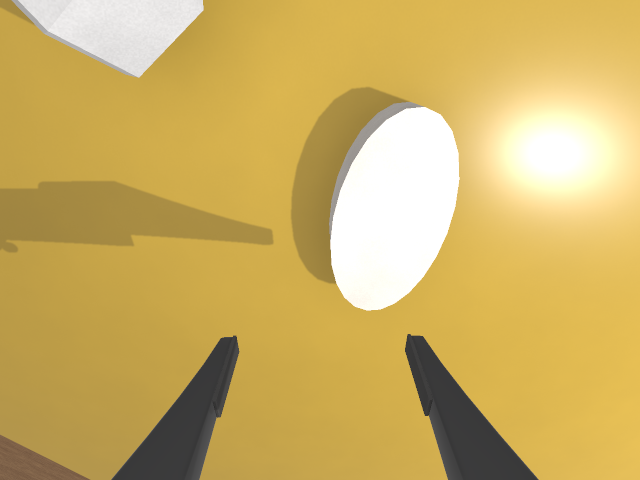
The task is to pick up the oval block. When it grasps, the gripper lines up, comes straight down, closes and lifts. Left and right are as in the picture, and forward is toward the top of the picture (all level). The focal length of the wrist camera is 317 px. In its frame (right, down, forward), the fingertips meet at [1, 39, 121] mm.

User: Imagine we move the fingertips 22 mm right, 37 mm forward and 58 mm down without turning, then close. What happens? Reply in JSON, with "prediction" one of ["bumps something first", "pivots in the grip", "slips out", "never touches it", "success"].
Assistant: {"prediction": "bumps something first"}

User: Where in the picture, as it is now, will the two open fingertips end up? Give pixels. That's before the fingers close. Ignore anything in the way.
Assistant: [300, 198] and [431, 197]
